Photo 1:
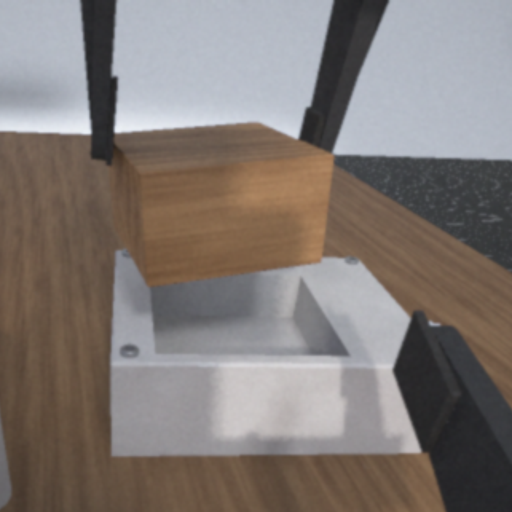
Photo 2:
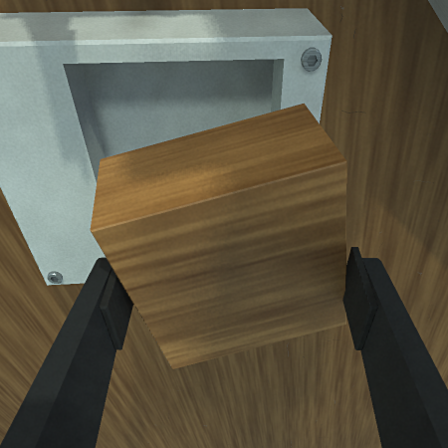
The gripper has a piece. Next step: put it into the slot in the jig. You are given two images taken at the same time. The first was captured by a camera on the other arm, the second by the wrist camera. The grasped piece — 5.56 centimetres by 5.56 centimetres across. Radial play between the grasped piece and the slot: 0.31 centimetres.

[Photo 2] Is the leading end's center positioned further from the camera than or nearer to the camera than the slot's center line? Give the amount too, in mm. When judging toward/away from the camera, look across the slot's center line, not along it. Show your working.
Photo 2: leading end at (224,215), slot at (185,164)
Photo 1: leading end at (208,243), slot at (238,309)
Let g be the gap along the axis, d the offset away from photo 2's camera, and s the offset to the right in photo 2
s ≈ 12.0 mm
In photo 2 it looks 14.5 mm out along the axis: 0.46 g + 0.88 d - 0.08 s = 14.5
In photo 1 it looks 20.7 mm out along the axis: 0.9 g + 0.43 d - 0.09 s = 20.7
Solving: g = 21.1 mm, d = 6.6 mm
So: 6.6 mm further

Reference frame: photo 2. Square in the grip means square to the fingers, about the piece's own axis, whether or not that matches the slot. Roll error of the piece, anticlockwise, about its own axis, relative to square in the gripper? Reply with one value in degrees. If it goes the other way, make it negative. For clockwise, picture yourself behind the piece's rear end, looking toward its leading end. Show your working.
Across its leading end, its midline runs from (139,238) to (310,192)
Square in the fingers, that would run from (134,224) to (309,207)
So it's rolled about 11° anticlockwise
So: 11

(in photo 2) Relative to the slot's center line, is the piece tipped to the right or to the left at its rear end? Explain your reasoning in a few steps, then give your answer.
Leading end at (224,215)
30 mm back along its center line: (240,280)
If it were straight, that would be at (230,281)
The difference has a component of 10.4 px to the right
At about 3.79 px/mm, that's 10.4 / 3.79 = 2.7 mm
Its rear end leans asin(2.7 / 30) = 5° that way, so its leading end points to the left
So: Right

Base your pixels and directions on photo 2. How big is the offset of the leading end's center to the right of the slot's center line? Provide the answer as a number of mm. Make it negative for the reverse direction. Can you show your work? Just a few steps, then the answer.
Leading end at (224,215), slot at (185,164)
Gap along the axis ≈ 21.0 mm
Pushed straight in, it lands at (221,181)
Its miss has a component of 35.0 px to the right
Scale that way ≈ 2.92 px/mm
Offset = 35.0 / 2.92 = 12.0 mm
So: 12.0

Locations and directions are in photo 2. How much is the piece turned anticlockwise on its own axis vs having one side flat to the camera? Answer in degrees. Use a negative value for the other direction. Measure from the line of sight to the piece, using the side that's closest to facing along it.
1

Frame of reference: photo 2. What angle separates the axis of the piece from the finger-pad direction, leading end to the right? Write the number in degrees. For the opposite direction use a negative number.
-10

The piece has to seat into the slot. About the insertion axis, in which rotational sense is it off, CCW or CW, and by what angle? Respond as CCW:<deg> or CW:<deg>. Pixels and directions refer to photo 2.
CCW:11

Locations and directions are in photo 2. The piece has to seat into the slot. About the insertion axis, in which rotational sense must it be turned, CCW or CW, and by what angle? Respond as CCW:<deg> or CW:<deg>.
CW:11
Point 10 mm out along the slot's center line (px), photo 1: (242,283)
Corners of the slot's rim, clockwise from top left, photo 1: (148,271), (300,275), (351,356), (155,353)
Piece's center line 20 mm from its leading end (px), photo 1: (208,183)
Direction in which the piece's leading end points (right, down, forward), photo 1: [0.02, 0.82, 0.57]
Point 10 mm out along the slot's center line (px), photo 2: (185,179)
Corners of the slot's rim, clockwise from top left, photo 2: (62,63), (284,58), (271,234), (113,241)
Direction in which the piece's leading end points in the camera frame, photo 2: [-0.17, -0.71, 0.68]
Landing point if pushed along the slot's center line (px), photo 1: (203,299)

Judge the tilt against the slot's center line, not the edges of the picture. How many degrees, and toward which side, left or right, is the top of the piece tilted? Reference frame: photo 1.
5 degrees, left

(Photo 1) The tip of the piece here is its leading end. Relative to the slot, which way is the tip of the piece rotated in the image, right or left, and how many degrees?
Right, 5 degrees

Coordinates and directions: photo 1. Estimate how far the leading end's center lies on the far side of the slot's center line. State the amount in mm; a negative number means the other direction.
4.6

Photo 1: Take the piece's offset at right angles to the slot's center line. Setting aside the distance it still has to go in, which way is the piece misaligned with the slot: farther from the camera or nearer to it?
Farther
